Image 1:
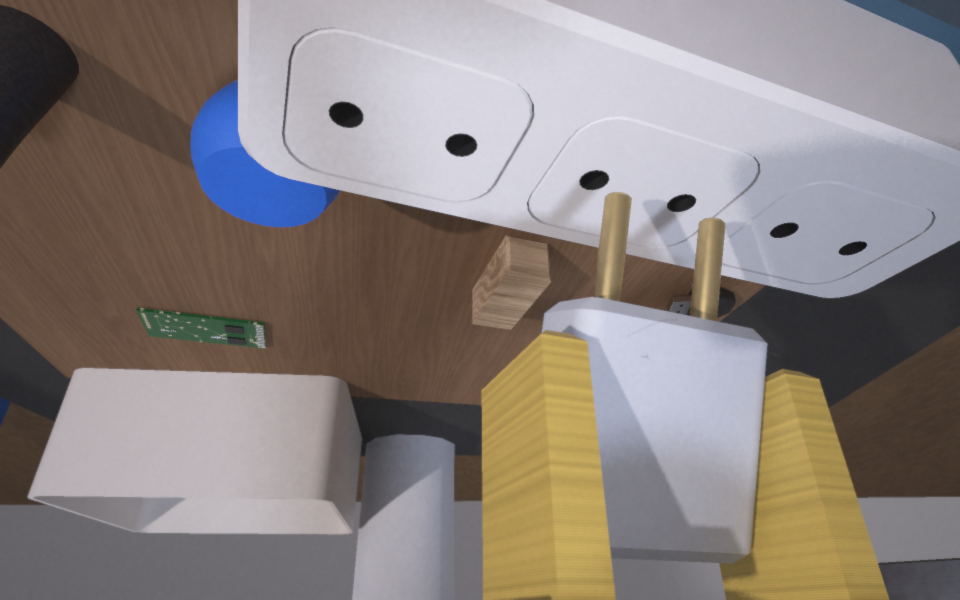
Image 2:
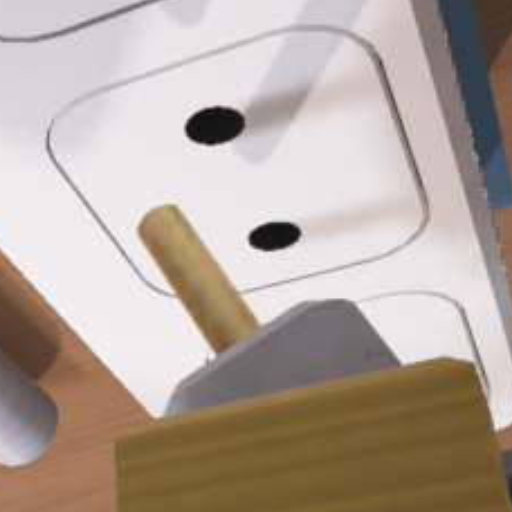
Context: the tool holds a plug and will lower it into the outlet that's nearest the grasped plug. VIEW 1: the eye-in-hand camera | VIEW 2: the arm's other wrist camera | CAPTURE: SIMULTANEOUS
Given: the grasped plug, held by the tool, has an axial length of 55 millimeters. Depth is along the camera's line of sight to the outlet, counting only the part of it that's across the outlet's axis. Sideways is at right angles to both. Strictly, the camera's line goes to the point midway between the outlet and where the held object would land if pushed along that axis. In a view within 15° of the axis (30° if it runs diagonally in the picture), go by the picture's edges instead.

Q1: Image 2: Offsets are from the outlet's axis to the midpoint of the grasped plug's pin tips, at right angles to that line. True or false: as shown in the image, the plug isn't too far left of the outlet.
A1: False

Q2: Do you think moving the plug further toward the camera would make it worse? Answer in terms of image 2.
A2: No

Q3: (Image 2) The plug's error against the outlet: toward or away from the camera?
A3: Away

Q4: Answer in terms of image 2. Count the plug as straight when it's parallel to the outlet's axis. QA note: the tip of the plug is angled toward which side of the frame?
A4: Left

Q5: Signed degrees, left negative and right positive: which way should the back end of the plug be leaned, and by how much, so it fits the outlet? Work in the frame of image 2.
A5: -23°

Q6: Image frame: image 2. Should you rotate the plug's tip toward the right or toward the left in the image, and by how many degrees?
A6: Toward the right, 23°

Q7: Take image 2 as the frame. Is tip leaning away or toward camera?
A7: away

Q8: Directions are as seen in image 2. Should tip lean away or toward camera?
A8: toward
